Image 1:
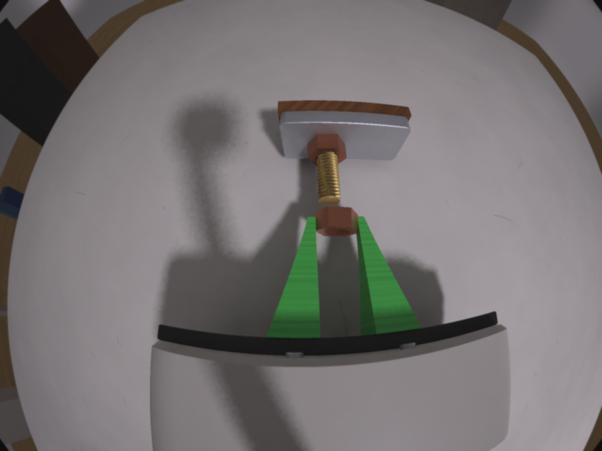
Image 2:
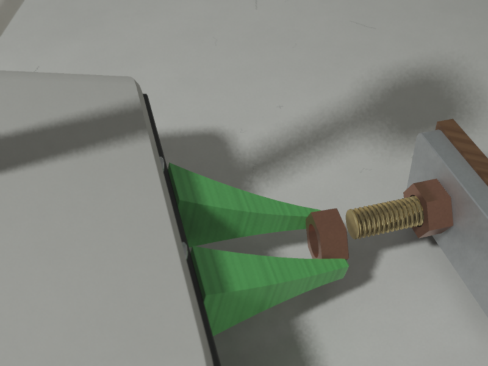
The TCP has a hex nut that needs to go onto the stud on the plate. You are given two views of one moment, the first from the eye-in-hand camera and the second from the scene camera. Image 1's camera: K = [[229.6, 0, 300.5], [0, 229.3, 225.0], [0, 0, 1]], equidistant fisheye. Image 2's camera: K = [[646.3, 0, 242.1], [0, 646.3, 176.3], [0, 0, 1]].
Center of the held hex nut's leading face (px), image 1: (337, 212)
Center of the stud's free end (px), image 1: (329, 201)
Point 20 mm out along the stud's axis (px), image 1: (331, 247)
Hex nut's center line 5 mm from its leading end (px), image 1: (336, 224)
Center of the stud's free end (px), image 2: (351, 224)
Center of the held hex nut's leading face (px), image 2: (339, 236)
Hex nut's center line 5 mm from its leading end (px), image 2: (324, 238)
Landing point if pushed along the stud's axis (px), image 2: (354, 233)
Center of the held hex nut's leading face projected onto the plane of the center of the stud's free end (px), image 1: (336, 202)
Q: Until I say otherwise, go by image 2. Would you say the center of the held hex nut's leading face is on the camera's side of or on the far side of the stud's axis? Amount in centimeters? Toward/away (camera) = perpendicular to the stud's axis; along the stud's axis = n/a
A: Camera's side, 0.15 cm
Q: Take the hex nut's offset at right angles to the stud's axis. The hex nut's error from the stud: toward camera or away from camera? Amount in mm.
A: Toward camera, 1.5 mm.
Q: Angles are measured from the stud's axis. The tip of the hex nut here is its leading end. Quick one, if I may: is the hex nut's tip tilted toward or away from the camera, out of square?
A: Toward
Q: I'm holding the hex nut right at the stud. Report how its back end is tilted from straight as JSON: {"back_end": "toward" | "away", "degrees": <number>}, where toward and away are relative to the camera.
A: {"back_end": "away", "degrees": 1.9}
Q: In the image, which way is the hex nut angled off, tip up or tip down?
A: Tip down
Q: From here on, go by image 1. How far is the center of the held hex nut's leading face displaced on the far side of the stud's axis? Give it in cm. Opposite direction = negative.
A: 0.11
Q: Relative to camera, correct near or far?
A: Near
